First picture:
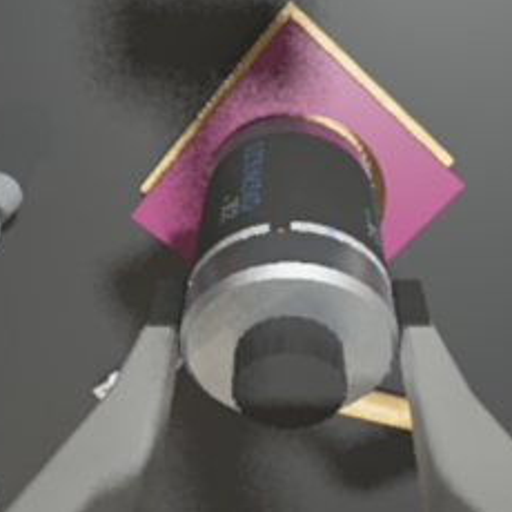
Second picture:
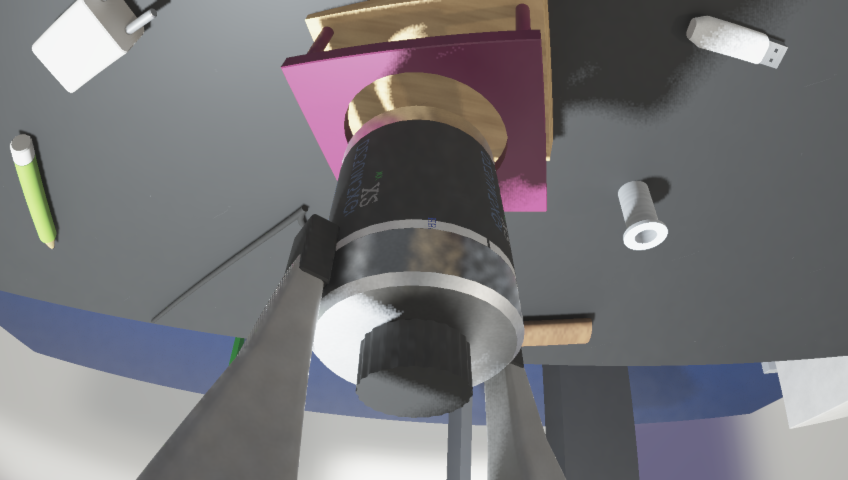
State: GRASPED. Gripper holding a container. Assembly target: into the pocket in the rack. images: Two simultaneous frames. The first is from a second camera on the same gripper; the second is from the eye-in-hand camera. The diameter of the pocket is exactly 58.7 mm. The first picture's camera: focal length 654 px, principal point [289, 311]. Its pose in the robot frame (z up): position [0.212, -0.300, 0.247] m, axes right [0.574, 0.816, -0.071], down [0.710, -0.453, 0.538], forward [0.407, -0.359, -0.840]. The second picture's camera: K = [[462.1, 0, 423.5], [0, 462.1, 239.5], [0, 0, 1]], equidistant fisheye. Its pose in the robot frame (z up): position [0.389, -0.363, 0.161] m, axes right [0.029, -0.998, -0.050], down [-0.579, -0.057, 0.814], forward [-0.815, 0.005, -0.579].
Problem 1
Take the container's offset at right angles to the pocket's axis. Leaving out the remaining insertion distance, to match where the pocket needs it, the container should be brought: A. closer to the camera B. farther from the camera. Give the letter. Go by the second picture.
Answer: A

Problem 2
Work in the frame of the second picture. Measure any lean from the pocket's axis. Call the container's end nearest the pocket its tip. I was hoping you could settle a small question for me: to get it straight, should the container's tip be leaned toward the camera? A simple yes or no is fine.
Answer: Yes

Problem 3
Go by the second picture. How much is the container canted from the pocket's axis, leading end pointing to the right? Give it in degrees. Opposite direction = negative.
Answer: -7

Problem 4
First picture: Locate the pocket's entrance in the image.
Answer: [300, 202]

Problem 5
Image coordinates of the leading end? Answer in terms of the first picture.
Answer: [289, 191]

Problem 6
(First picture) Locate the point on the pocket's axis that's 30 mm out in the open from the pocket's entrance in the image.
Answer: [301, 235]

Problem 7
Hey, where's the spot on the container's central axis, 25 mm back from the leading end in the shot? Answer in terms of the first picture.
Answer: [289, 236]

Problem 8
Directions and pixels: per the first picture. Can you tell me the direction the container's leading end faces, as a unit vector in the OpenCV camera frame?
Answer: [0.00, -0.67, 0.74]

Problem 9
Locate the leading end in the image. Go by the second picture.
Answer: [418, 169]

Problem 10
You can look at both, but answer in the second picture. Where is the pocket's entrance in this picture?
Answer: [424, 140]

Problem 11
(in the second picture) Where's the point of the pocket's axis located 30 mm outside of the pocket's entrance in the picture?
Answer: [409, 205]

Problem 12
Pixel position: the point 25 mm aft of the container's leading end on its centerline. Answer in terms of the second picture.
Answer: [417, 216]

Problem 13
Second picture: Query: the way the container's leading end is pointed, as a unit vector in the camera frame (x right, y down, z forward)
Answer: [0.00, -0.70, 0.72]

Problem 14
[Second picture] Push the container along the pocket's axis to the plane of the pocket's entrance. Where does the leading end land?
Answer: [421, 154]

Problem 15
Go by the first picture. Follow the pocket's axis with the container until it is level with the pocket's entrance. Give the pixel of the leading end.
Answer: [289, 184]

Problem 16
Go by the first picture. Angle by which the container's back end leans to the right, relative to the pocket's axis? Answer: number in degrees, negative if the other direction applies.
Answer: 0
